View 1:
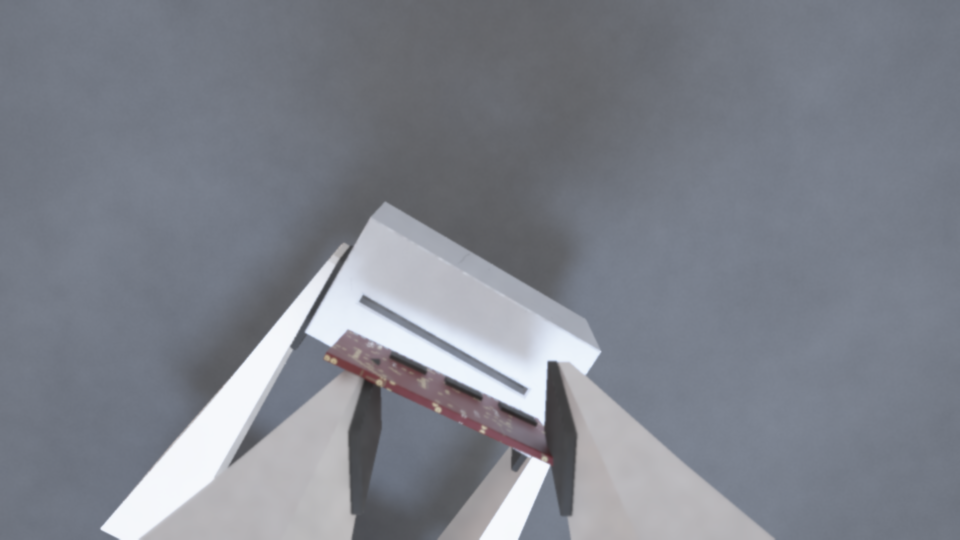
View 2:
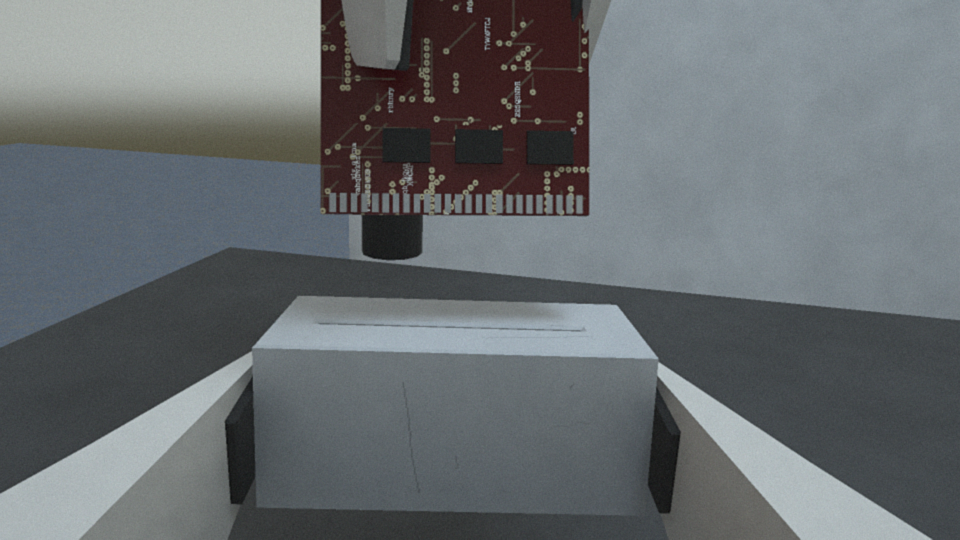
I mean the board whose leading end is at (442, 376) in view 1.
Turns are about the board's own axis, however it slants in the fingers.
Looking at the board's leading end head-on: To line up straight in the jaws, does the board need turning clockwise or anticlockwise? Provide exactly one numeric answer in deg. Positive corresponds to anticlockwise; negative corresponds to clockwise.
-25
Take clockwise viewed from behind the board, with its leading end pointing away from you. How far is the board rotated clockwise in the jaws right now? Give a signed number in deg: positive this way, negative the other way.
25
